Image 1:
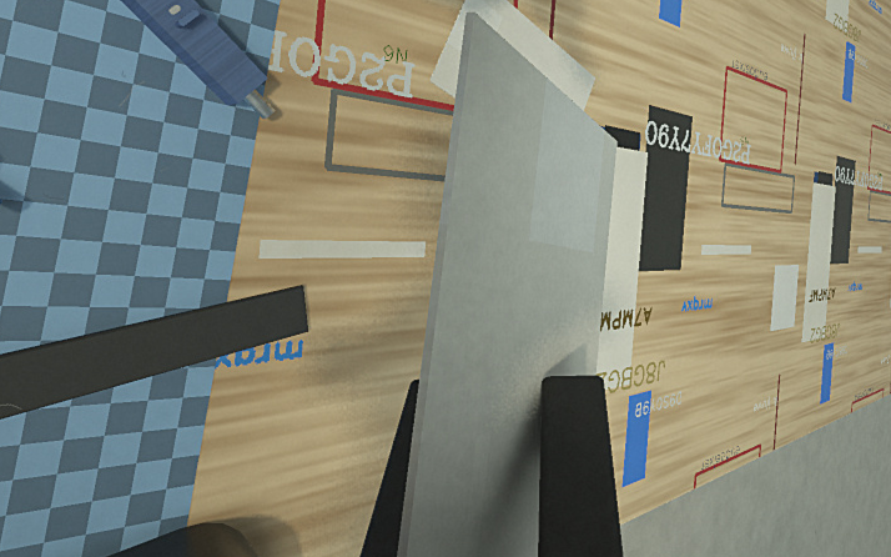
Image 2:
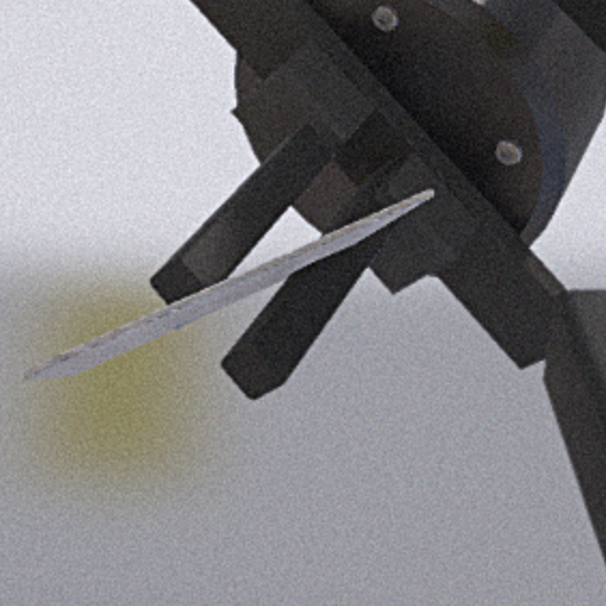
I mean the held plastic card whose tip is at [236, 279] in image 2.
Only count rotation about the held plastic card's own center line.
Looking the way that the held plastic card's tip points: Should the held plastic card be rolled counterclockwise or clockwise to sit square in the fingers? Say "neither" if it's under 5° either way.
Clockwise
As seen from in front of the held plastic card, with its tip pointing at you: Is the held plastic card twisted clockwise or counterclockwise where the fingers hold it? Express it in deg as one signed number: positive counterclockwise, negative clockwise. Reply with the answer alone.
-20
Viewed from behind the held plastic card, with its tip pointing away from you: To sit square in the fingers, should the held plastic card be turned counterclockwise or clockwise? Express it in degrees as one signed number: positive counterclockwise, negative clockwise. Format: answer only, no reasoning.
-20
